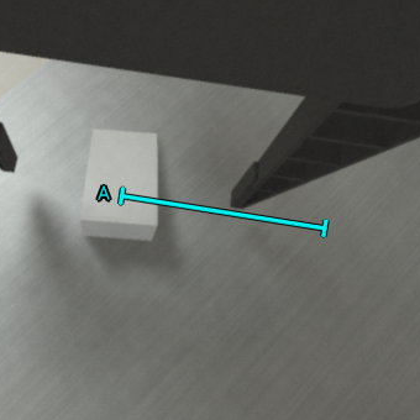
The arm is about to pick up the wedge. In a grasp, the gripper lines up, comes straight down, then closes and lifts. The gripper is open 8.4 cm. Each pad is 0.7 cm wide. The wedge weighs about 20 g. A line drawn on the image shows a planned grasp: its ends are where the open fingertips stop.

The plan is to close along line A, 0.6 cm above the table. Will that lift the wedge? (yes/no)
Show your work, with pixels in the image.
Open fingertips: (121, 195) and (324, 228)
Way in: a finger hits the wedge at (117, 192).
Answer: no
